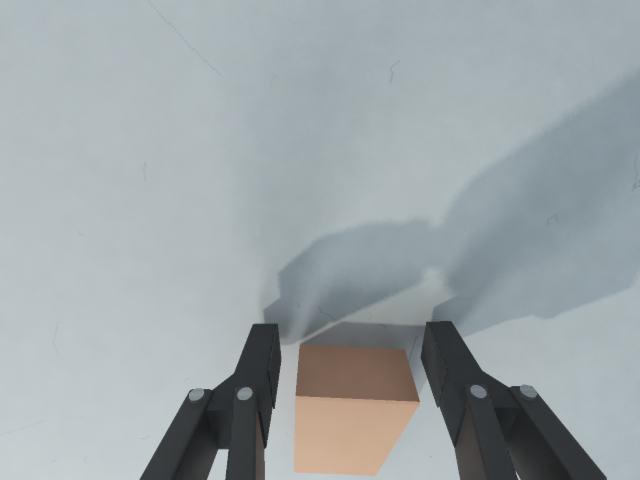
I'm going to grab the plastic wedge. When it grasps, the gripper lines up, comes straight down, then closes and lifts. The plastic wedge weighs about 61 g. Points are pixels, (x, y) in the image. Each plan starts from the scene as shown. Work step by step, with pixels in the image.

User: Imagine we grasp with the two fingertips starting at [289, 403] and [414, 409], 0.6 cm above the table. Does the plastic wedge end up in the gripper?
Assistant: Way in: clear.
The fingers overlap it by 1.5 cm from their tips.
Width at the pads: 4.6 cm
Once gripped, the pads press on it head-on.
Weight: about 61 g
Center of mass: [345, 416], 0.3 cm horizontally from the middle of where it's gripped
The pads can hold that.
Answer: Yes.

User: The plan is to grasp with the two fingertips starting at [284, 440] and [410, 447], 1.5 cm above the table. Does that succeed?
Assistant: Way in: clear.
The fingers overlap it by 0.3 cm from their tips.
Width at the pads: 4.6 cm
Once gripped, the pads press on it head-on.
Weight: about 61 g
Center of mass: [345, 416], 0.8 cm horizontally from the middle of where it's gripped
The pads can hold that.
Answer: Yes
